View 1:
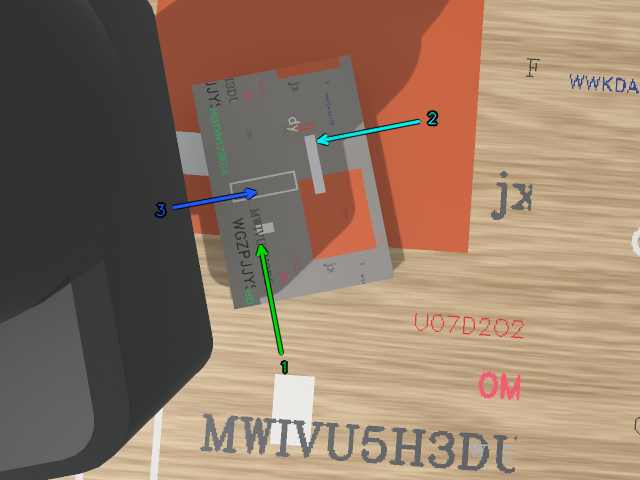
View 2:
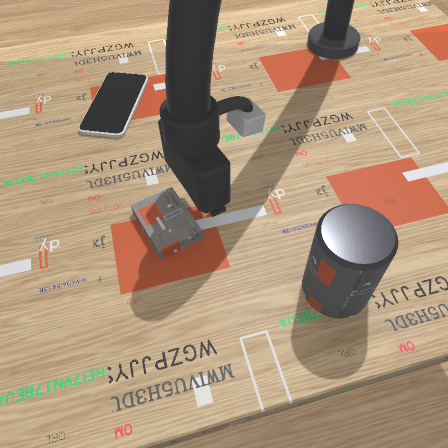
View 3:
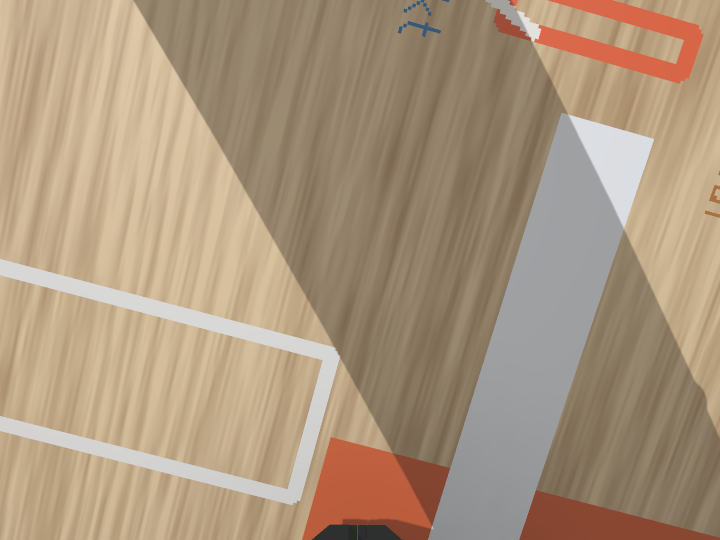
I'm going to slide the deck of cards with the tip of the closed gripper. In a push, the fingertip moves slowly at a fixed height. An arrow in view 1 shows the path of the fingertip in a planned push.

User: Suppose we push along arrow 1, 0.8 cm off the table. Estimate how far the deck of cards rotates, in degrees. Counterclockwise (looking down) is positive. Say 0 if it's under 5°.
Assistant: -11
